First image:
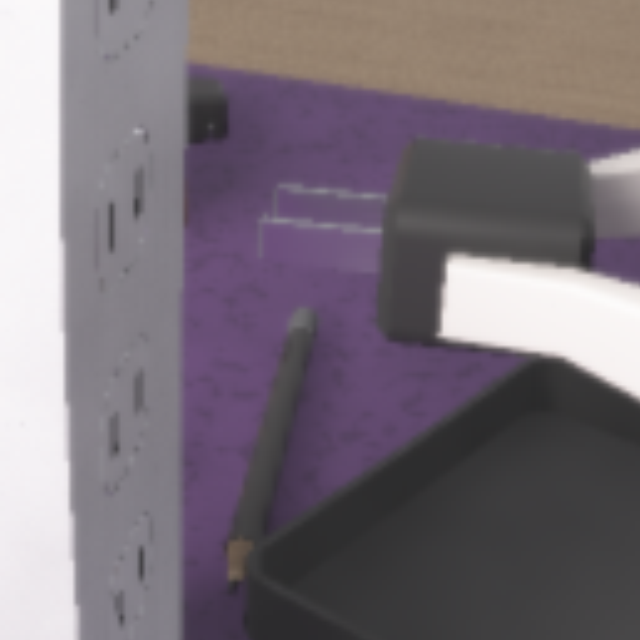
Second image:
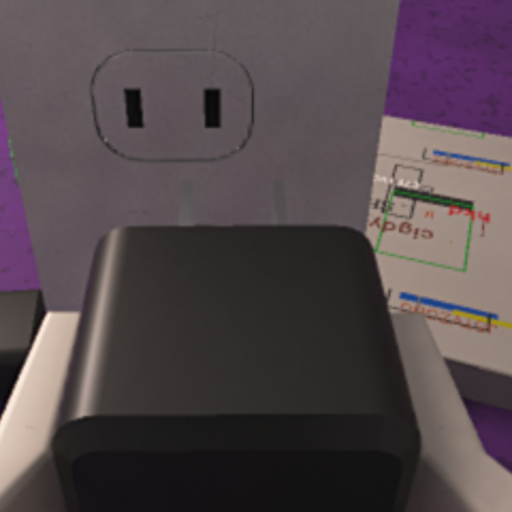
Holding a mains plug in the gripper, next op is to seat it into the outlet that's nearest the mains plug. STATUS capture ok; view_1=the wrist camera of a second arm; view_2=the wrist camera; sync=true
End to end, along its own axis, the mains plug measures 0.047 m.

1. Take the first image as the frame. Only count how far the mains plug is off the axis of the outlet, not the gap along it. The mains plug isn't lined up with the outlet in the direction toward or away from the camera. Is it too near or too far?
Too far
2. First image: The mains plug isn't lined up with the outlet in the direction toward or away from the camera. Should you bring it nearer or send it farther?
Nearer
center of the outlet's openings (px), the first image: (125, 209)
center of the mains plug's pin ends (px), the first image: (267, 221)
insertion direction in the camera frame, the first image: [-0.99, -0.10, 0.12]
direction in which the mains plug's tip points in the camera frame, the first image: [-0.99, -0.09, 0.12]
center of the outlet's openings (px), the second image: (173, 108)
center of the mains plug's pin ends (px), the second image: (233, 196)
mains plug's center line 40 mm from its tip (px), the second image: (235, 440)
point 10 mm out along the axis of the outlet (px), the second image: (168, 142)
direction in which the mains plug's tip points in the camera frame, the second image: [0.00, -0.59, 0.81]
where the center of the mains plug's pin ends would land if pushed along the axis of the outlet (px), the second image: (232, 126)
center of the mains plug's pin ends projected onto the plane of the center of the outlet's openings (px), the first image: (143, 206)
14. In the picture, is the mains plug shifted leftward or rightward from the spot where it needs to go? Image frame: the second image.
It's shifted rightward.
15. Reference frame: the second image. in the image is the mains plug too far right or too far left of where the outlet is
too far right
